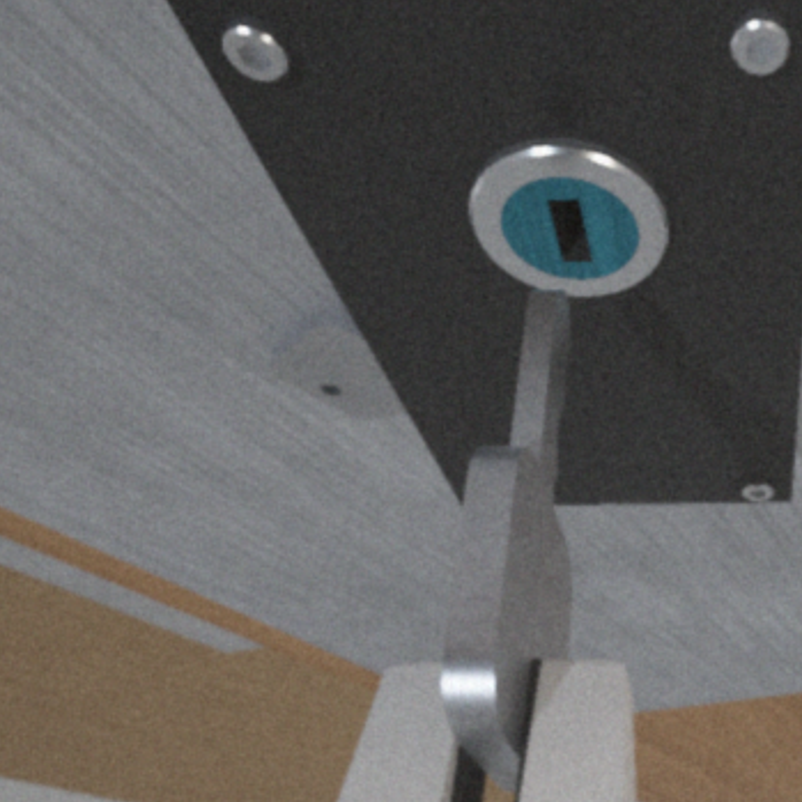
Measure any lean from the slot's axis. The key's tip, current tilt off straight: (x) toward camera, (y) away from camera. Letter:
y
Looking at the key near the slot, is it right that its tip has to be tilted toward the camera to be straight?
Yes
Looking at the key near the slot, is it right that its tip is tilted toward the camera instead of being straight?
No
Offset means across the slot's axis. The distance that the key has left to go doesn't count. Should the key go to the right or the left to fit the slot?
It should go to the right.
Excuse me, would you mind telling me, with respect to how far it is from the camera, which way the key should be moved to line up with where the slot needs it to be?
Farther from the camera
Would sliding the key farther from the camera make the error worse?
No
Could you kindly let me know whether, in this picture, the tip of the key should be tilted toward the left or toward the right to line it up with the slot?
The tip should be tilted toward the left.
